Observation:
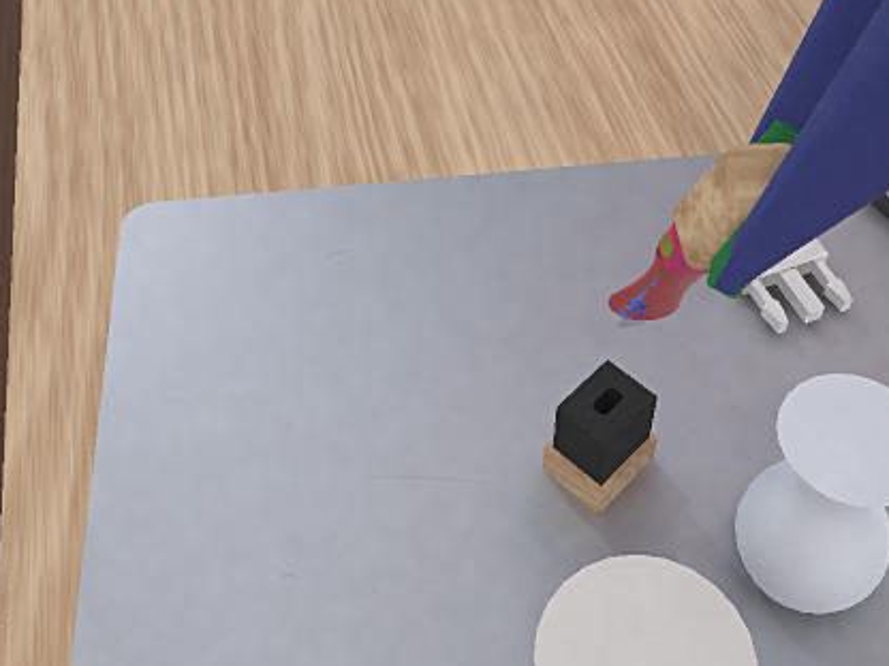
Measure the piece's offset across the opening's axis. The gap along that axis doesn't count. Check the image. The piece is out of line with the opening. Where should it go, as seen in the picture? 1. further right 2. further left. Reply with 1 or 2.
2
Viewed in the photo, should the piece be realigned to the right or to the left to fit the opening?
Left
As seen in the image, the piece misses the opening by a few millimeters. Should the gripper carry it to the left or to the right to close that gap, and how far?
To the left, 1 mm
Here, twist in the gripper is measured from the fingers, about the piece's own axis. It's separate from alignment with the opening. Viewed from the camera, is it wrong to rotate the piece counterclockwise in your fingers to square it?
Yes
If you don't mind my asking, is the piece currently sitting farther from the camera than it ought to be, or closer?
farther
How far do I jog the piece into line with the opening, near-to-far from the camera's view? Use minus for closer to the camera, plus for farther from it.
-7 mm
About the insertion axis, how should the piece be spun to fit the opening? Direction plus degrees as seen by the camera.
CCW 33°
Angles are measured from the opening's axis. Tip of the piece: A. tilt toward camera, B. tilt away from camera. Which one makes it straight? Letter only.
A
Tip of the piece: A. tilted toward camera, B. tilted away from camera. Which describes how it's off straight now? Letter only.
B
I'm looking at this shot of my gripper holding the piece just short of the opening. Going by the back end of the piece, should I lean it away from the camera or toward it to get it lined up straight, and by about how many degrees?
Away from the camera, 12°
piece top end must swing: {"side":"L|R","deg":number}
{"side":"L","deg":18}
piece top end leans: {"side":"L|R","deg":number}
{"side":"R","deg":18}
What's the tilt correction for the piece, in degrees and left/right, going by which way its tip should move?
18° right
